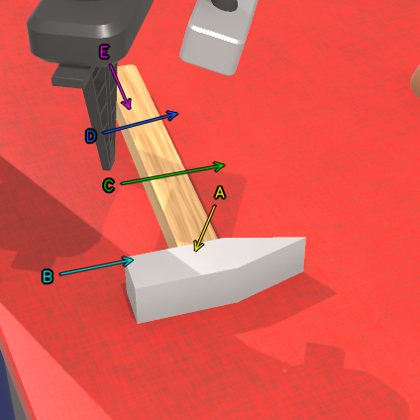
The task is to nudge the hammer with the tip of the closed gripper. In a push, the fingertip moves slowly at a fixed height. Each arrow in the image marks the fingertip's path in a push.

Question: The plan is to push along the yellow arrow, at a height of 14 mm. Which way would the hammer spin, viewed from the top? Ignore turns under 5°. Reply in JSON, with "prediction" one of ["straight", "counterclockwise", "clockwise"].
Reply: {"prediction": "counterclockwise"}
